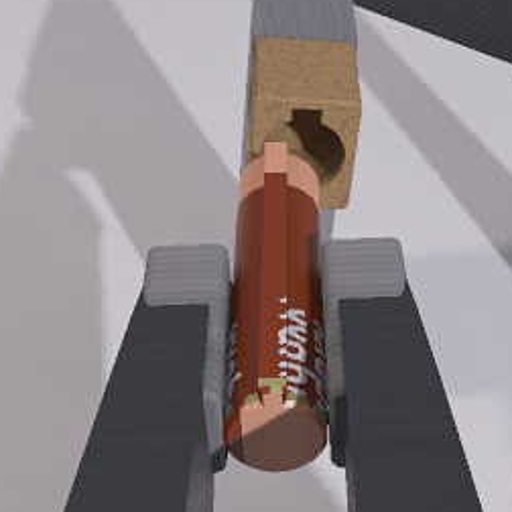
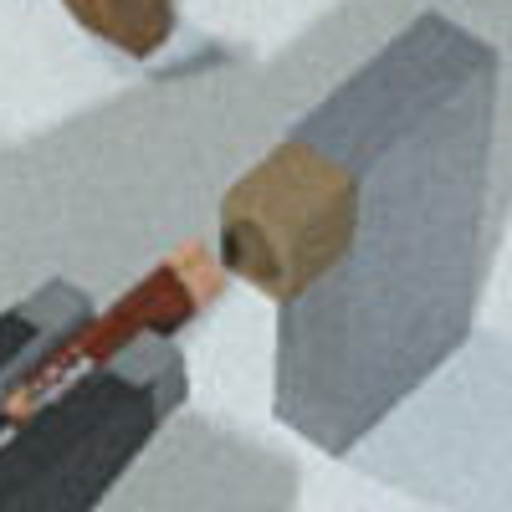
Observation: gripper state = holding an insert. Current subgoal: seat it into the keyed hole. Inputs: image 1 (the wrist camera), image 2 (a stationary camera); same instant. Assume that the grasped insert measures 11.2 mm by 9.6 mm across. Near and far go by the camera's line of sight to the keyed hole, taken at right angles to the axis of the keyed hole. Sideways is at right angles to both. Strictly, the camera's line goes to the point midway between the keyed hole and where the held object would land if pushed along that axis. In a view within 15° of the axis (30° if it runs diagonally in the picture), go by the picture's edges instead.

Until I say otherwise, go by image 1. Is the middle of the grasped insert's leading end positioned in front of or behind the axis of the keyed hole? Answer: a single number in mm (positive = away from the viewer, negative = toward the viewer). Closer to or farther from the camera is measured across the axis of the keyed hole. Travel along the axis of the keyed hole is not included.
-1

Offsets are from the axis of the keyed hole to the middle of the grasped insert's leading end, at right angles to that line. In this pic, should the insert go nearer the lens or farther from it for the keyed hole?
Farther

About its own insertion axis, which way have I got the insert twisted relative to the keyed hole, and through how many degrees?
Counterclockwise, through 7 degrees.

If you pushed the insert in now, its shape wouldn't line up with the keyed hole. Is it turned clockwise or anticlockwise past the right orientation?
It's turned anticlockwise past it.
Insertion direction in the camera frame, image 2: [0.64, -0.60, 0.47]
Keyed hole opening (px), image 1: (302, 156)
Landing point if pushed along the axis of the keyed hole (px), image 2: (237, 237)
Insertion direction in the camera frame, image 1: [-0.02, -0.56, 0.83]
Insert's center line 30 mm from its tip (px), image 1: (276, 361)
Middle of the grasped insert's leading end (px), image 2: (202, 268)
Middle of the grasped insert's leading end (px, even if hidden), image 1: (278, 184)
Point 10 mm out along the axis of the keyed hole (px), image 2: (210, 290)
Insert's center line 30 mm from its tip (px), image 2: (68, 385)
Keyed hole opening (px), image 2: (253, 252)

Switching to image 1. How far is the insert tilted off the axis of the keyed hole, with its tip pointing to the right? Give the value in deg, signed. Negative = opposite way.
1
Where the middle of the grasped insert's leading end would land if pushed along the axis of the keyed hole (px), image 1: (278, 147)
